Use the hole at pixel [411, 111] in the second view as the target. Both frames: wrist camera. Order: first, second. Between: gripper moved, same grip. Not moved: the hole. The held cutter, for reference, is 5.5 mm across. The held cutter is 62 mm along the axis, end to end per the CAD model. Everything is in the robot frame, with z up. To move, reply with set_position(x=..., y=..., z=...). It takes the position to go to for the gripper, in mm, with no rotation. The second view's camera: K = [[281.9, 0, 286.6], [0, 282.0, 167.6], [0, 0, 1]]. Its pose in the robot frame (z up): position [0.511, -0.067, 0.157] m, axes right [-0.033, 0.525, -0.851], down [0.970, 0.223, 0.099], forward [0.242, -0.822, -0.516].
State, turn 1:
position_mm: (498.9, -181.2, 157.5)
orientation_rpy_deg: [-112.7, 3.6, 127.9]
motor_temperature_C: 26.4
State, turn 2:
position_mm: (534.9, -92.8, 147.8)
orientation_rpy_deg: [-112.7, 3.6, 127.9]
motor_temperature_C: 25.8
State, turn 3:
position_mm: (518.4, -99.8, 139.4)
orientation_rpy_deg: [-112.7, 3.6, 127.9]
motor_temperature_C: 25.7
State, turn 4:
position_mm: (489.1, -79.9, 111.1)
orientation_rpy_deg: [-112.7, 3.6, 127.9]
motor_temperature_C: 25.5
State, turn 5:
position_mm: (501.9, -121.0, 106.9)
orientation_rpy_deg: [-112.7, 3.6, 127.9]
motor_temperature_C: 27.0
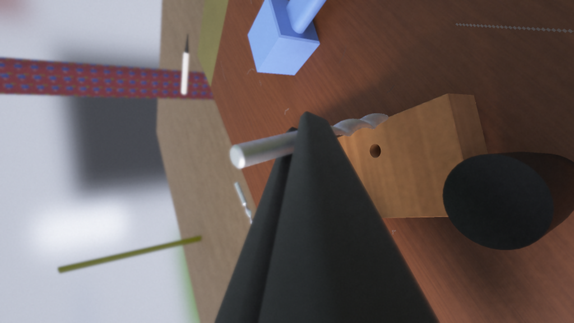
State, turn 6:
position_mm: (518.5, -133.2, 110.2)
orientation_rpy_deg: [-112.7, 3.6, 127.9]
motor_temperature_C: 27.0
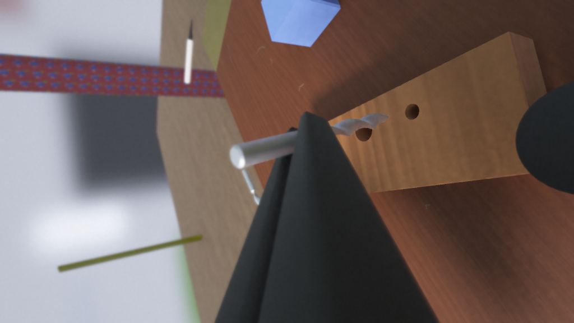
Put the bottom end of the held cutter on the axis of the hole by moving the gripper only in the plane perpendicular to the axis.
set_position(x=515.6, y=-129.4, z=110.2)
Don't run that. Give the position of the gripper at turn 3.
(518.4, -99.8, 139.4)
